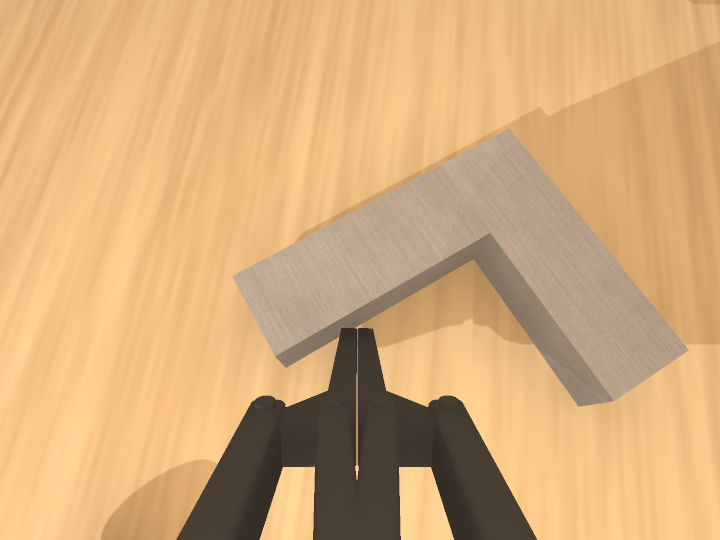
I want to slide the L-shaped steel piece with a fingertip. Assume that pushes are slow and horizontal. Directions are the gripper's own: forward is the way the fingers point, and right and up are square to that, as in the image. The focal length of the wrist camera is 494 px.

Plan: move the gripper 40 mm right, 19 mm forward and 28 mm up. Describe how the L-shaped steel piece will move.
It slides, and turns clockwise by about 10° (seen from above).

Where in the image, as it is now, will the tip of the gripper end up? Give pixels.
(472, 245)
